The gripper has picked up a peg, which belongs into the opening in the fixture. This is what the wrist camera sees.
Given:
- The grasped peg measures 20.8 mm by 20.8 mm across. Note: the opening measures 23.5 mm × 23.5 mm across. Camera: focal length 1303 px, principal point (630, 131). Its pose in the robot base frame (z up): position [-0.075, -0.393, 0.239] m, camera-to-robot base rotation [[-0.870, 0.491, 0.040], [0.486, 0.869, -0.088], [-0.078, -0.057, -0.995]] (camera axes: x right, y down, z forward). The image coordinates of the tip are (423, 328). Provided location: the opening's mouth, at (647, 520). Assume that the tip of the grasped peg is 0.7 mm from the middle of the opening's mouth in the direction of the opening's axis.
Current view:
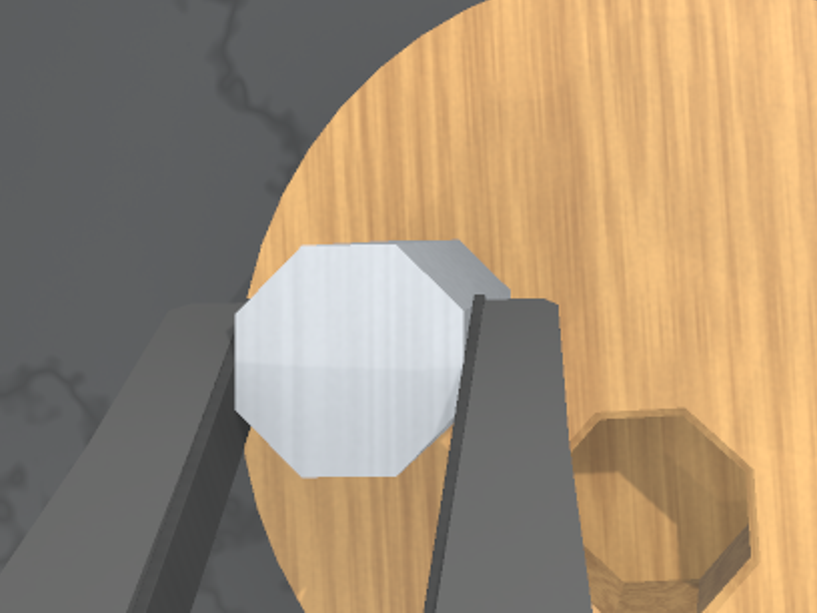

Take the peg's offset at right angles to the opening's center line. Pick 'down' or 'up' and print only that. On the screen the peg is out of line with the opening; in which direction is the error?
up
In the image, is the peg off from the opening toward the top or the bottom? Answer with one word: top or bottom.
top
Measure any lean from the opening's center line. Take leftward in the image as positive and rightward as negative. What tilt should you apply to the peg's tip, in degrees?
-3°
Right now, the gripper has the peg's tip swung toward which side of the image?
Left
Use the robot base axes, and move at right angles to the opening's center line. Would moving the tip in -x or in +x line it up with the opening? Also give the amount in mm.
12.3 mm -x
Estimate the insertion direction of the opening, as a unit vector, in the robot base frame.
[0.00, 0.00, -1.00]
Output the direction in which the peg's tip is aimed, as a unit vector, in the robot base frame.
[0.05, -0.01, -1.00]
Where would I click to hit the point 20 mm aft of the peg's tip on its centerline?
(387, 343)
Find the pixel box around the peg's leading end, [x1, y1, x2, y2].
[336, 239, 511, 417]
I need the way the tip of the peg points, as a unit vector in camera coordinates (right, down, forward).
[0.03, 0.07, 1.00]
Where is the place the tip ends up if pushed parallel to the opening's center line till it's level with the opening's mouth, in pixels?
(425, 327)
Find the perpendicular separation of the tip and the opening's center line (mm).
34.4
